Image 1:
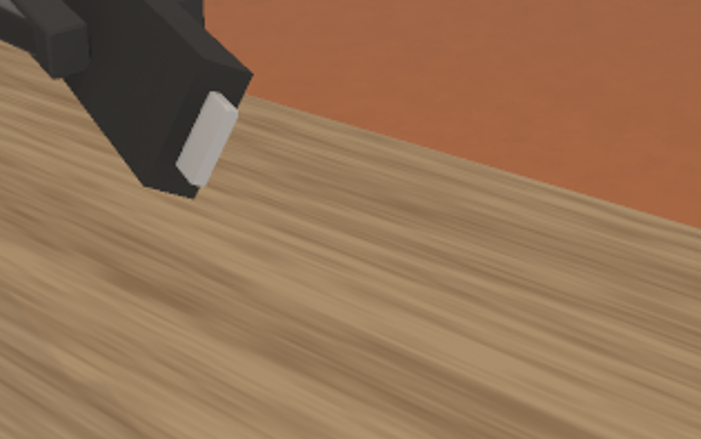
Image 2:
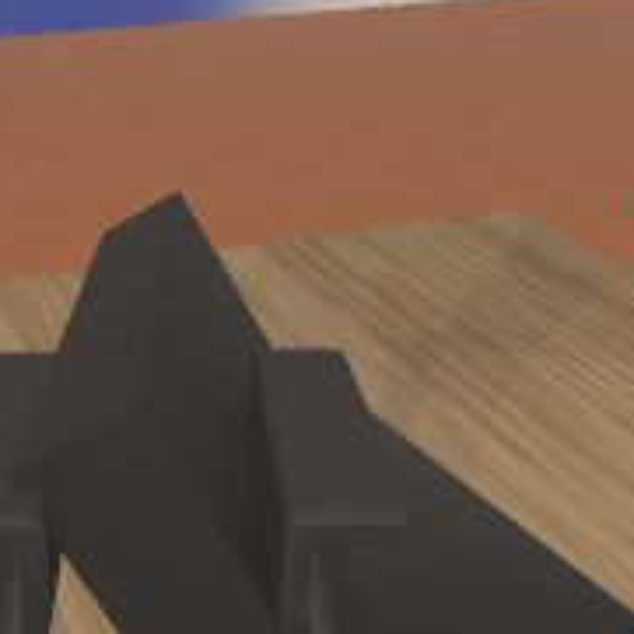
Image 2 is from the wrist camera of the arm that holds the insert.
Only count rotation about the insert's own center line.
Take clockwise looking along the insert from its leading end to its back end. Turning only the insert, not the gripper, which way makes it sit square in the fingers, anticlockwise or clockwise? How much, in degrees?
30° anticlockwise
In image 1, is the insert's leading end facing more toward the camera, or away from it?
toward
